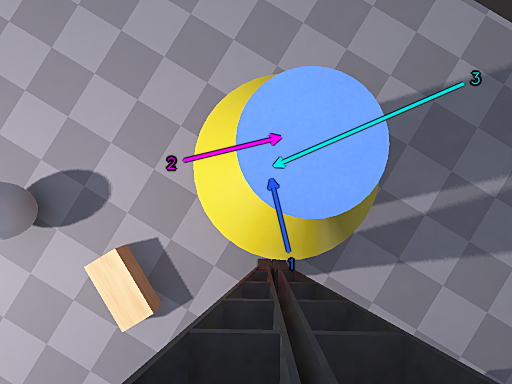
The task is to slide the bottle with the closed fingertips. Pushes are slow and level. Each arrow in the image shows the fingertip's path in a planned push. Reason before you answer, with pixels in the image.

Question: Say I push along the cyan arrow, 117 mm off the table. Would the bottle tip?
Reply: Center of mass: (277, 175)
Path: (462, 84) to (275, 165)
The push is 117 mm up, and the edge of the base is 31 mm past the center of mass.
Tipping takes table friction over about 0.3, and most tables have more.
Answer: Yes
